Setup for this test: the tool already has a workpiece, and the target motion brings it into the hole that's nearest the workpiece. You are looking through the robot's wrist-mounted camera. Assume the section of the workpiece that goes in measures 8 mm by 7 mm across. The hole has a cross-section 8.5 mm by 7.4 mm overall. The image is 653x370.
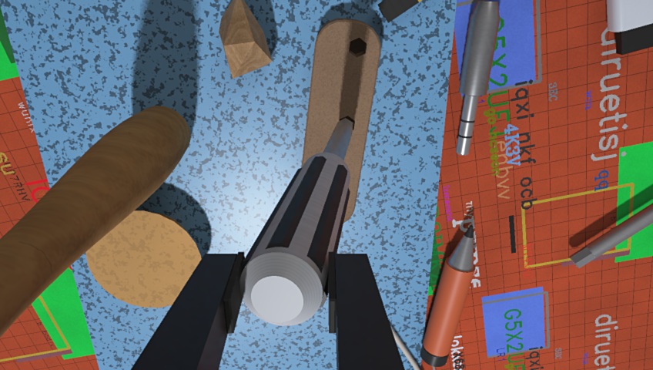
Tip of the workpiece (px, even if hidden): (345, 126)
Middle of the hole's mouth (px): (346, 124)
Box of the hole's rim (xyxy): [338, 116, 355, 132]
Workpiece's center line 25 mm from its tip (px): (339, 139)
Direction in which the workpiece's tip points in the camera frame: [0.12, -0.34, 0.93]
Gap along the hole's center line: 3.3 mm
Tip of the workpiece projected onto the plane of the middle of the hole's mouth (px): (344, 124)
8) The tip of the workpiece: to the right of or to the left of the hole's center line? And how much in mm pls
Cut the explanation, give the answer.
0.7 mm left
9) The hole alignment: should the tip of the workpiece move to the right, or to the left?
Right
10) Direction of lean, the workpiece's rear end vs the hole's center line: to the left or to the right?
Left
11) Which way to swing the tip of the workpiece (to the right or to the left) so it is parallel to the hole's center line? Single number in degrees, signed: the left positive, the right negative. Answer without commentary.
+7
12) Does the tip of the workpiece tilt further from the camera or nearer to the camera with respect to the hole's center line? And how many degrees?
5° further
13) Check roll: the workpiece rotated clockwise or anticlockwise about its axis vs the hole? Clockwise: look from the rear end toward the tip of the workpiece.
Anticlockwise
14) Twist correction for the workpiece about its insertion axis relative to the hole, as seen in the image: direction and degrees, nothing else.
clockwise 7°
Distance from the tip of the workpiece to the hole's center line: 0.8 mm
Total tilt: 8°
